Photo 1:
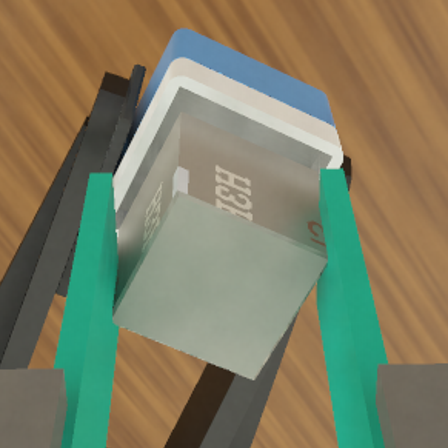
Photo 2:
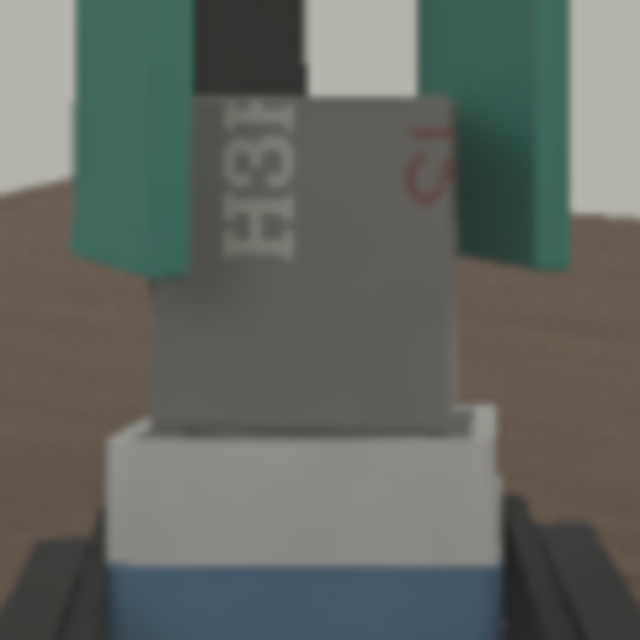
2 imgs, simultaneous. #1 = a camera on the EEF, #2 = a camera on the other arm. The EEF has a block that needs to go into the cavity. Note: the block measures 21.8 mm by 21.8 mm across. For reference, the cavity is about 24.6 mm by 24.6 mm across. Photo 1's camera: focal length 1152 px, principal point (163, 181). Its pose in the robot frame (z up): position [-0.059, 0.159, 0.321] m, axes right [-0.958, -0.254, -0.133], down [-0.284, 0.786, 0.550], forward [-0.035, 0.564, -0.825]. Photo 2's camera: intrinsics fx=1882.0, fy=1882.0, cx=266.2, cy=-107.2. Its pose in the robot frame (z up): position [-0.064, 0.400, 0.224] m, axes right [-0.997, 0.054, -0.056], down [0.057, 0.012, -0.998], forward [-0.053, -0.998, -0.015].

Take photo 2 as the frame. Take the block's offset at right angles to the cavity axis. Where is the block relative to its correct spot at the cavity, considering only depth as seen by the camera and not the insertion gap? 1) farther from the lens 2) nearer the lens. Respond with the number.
2

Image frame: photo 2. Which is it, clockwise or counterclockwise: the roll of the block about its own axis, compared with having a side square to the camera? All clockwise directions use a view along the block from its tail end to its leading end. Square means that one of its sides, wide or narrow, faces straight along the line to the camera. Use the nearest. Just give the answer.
clockwise

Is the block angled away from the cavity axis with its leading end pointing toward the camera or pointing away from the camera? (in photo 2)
away

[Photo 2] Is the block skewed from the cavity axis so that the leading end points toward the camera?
no

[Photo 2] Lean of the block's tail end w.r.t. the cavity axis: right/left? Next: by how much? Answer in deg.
right, 1°

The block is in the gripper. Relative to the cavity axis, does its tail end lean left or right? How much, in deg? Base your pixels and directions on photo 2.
right, 1°

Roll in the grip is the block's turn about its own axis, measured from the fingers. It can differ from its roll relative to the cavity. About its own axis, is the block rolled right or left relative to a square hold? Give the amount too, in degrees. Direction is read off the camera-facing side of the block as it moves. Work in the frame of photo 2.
left, 27°
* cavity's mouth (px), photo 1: (219, 191)
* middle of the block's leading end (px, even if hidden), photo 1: (216, 200)
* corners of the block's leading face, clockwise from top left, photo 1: (182, 113), (313, 171), (247, 280), (122, 228)
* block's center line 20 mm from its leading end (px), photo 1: (217, 273)
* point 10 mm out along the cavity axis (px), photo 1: (219, 221)
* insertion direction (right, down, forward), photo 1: [0.03, -0.41, 0.91]
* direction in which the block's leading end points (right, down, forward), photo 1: [0.03, -0.47, 0.88]
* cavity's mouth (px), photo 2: (314, 422)
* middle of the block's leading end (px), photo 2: (313, 409)
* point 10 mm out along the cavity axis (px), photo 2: (312, 291)
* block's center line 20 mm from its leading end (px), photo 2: (314, 149)
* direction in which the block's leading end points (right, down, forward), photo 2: [-0.01, 0.99, -0.11]
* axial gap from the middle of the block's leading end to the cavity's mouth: 1 mm
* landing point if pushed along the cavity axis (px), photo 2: (313, 423)
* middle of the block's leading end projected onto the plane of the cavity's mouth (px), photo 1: (216, 197)
